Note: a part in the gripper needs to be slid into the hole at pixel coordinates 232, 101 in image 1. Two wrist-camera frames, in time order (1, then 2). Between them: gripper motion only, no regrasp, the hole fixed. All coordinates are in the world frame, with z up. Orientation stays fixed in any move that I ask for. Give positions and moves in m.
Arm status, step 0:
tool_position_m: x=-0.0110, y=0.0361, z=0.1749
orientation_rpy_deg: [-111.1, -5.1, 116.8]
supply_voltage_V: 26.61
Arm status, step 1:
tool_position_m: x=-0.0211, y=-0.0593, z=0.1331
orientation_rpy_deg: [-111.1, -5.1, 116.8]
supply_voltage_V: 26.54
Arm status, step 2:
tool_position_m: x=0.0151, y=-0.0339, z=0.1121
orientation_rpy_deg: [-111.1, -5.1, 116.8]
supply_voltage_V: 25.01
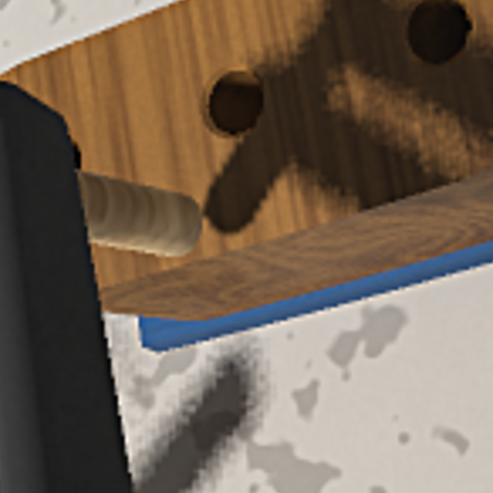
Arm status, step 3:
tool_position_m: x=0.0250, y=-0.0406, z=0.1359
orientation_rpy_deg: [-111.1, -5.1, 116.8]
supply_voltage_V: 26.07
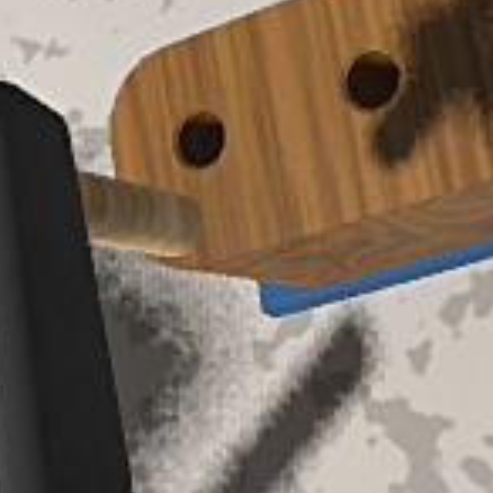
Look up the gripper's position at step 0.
x=-0.0110, y=0.0361, z=0.1749

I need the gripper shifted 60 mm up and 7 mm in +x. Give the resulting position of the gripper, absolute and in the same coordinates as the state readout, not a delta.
x=0.0320, y=-0.0406, z=0.1959
